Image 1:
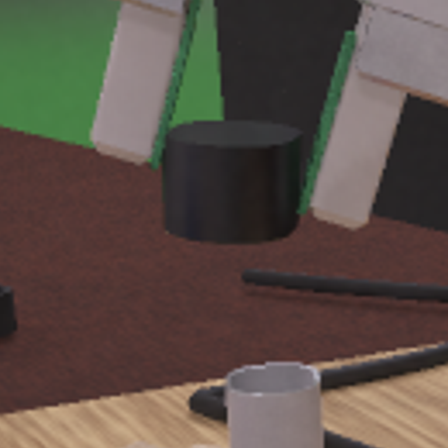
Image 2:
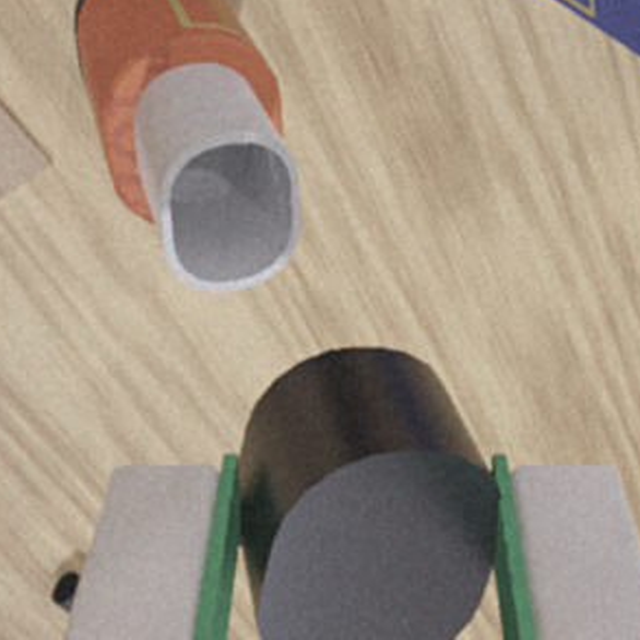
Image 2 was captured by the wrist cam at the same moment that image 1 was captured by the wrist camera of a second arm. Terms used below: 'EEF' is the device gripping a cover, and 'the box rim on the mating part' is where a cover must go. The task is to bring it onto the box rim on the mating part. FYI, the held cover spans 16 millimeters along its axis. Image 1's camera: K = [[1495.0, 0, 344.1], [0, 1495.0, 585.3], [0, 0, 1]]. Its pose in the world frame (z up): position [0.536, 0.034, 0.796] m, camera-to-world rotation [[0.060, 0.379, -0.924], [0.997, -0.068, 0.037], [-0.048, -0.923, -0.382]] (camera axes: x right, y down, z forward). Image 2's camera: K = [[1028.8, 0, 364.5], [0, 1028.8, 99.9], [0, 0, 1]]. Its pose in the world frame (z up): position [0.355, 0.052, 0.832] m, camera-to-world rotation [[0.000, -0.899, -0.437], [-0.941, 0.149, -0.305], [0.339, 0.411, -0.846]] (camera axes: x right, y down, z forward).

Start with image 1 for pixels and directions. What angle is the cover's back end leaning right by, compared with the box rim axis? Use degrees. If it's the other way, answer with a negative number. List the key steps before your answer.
Leading end at (232, 227)
10 mm back along its center line: (232, 167)
If it were straight, that would be at (227, 166)
The difference has a component of 5.1 px right
At about 5.95 px/mm, that's 5.1 / 5.95 = 0.9 mm
Its back end leans asin(0.9 / 10) = 5° that way, so its leading end points left
Final answer: 5
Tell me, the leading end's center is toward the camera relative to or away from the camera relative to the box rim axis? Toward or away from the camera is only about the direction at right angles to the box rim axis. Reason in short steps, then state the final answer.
Image 1: leading end at (232, 227), box rim at (272, 378)
Image 2: leading end at (342, 453), box rim at (232, 214)
Let g be the gap along the axis, d the offset away from image 1's camera, and s the offset to the right in image 1
s ≈ -5.0 mm
In image 1 it looks 26.1 mm out along the axis: 0.97 g + 0.25 d = 26.1
In image 2 it looks 26.9 mm out along the axis: 0.55 g + 0.8 d - 0.24 s = 26.9
Solving: g = 22.6 mm, d = 16.6 mm
Final answer: away
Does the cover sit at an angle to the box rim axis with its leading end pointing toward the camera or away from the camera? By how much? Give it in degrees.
away, 4 degrees
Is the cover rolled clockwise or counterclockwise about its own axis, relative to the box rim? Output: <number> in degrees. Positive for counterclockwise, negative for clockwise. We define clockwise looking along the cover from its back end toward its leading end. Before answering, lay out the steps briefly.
Across its leading end, its midline runs from (171, 222) to (293, 232)
Matched to the box rim, that would run from (168, 225) to (295, 229)
So it's rolled about 14° clockwise
Final answer: -14
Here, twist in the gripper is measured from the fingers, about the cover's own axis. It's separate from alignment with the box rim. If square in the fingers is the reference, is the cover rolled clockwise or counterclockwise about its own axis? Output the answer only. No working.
clockwise
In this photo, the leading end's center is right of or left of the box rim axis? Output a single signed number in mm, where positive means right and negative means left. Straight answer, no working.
-5.0
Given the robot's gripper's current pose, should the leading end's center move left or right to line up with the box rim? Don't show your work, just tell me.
right
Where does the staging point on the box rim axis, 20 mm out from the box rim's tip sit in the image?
(264, 258)
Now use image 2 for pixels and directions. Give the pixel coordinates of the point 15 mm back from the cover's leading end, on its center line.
(381, 566)
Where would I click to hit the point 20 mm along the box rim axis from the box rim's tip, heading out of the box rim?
(280, 319)
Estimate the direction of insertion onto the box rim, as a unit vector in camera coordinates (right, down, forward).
[-0.34, -0.41, 0.85]
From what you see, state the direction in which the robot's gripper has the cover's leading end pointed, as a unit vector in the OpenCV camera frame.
[-0.26, -0.37, 0.90]
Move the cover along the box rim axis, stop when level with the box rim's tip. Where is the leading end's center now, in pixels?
(282, 322)
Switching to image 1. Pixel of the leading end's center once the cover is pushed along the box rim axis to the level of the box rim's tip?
(241, 357)
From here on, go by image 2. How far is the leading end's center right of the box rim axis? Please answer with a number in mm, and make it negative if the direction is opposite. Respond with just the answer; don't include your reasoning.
0.0
